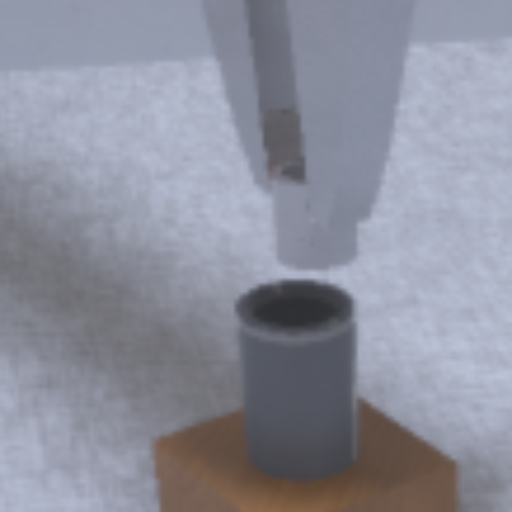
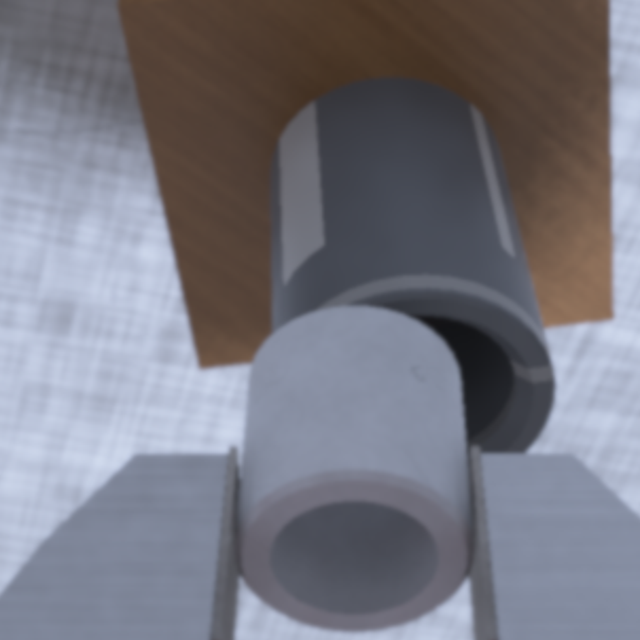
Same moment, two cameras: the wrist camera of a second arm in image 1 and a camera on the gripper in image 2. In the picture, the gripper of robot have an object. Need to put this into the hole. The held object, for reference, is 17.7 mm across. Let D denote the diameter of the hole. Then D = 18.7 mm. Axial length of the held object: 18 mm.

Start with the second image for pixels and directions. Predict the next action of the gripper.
Tilt the object's back end 3.3° to the right, pivoting on its leading end. Move the object 5 mm to the right and 9 mm further from the camera. Then guide it straight in.
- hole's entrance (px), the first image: [295, 304]
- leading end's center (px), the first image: [317, 254]
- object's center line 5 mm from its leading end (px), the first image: [315, 232]
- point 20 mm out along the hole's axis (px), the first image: [290, 213]
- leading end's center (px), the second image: [354, 387]
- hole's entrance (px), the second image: [415, 404]
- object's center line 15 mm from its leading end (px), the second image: [354, 526]
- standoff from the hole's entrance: 7 mm
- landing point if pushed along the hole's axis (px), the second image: [349, 332]
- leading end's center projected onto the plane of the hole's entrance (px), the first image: [318, 284]
